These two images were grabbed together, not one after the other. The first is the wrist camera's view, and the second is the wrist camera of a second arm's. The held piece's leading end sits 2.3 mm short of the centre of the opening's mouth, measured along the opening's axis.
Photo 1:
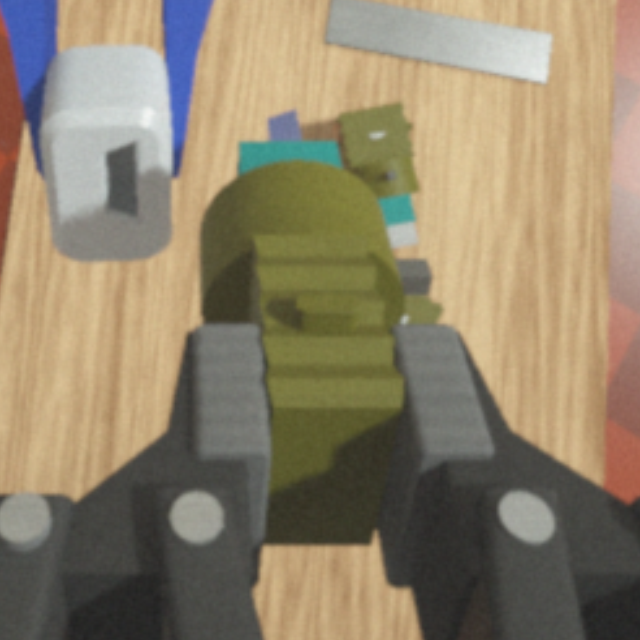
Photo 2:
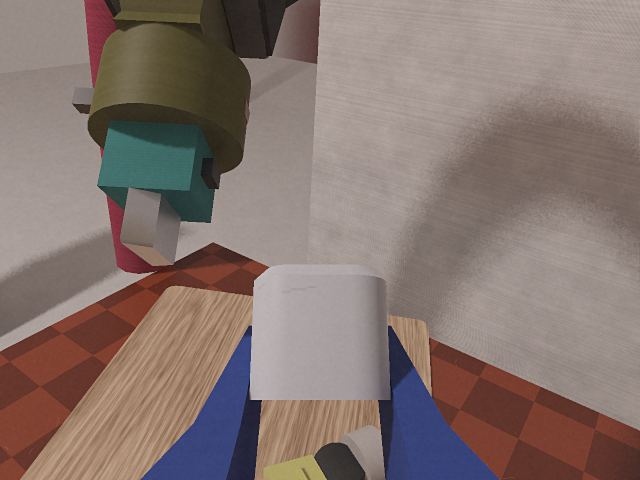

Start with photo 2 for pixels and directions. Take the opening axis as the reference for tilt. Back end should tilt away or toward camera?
away

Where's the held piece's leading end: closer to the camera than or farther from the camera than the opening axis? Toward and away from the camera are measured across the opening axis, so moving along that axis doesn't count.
closer

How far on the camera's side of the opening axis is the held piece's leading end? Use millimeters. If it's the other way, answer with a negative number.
4

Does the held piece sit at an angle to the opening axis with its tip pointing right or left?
left

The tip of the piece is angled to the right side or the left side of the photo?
It is angled to the left side.

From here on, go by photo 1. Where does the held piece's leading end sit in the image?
(278, 146)

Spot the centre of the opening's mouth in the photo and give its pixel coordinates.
(121, 183)

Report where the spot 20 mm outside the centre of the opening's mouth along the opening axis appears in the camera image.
(121, 273)

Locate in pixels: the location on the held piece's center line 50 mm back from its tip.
(317, 416)

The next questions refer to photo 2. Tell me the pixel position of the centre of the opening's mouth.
(307, 281)

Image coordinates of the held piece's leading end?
(150, 256)

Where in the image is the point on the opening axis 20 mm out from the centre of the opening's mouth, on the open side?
(308, 180)

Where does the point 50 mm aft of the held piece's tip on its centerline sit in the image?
(190, 6)

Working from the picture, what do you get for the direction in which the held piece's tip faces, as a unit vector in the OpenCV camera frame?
[-0.06, 0.96, -0.28]

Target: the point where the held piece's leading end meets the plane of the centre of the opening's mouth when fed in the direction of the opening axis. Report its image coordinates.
(149, 269)

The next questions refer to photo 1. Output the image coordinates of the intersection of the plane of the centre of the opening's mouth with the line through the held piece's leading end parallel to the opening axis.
(276, 137)

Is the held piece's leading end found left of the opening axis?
no

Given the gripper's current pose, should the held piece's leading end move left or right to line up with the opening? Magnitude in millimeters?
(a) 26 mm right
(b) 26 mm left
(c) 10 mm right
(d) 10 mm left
b

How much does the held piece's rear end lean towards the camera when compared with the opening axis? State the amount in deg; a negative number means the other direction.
1

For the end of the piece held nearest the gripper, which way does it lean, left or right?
left

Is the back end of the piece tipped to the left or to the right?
left
